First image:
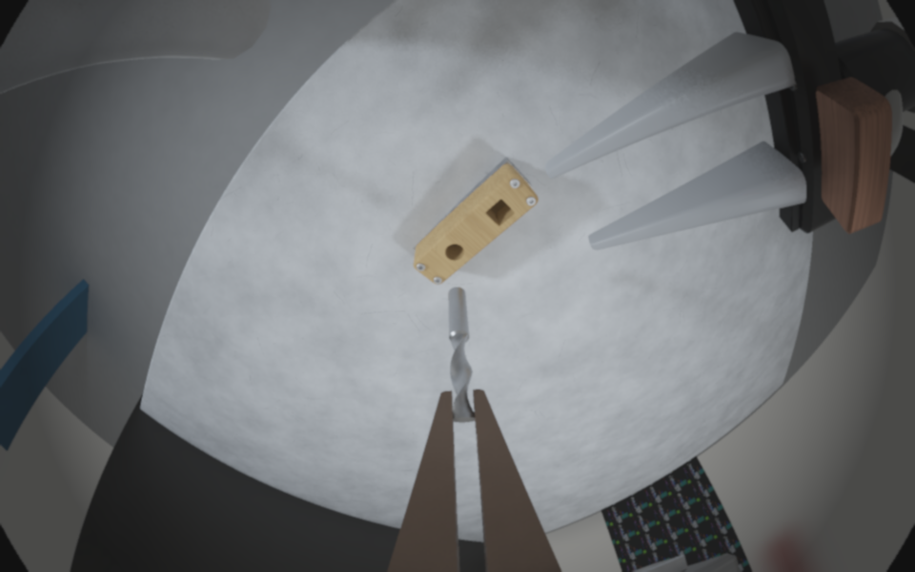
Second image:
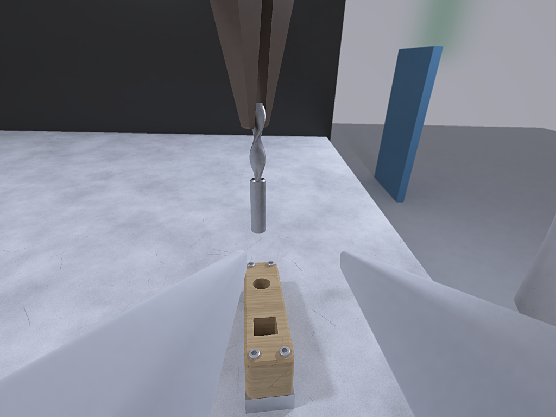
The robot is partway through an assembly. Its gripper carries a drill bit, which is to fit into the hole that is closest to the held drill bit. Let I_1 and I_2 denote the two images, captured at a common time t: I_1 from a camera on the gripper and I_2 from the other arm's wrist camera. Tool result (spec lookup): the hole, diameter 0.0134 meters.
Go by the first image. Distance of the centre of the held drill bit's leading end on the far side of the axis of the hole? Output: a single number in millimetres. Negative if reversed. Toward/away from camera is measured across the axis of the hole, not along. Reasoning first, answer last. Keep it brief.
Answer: The first image: leading end at (456, 292), hole at (454, 252)
The second image: leading end at (258, 231), hole at (261, 283)
Let g be the gap along the axis, d the offset away from the first image's camera, and s the offset to the right in the first image
s ≈ 0.0 mm
In the first image it looks 23.9 mm out along the axis: 0.51 g + 0.86 d = 23.9
In the second image it looks 35.6 mm out along the axis: 0.8 g + 0.38 d - 0.46 s = 35.6
Solving: g = 43.6 mm, d = 2.0 mm
Answer: 2.0
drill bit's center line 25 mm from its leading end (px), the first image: (458, 321)
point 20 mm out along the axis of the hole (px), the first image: (455, 268)
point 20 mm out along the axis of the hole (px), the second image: (261, 260)
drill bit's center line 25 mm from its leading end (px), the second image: (258, 197)
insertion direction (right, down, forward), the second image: [-0.01, 0.93, 0.37]
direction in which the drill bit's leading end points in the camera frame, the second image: [-0.01, 0.93, 0.37]
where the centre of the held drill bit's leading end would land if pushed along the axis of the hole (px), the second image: (259, 282)
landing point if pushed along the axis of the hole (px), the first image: (454, 255)
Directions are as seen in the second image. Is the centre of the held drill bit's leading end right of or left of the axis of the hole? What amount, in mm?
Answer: 1.7 mm left
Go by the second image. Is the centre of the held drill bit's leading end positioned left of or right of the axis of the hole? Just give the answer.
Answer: left
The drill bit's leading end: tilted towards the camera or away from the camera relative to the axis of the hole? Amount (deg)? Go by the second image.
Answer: 0°
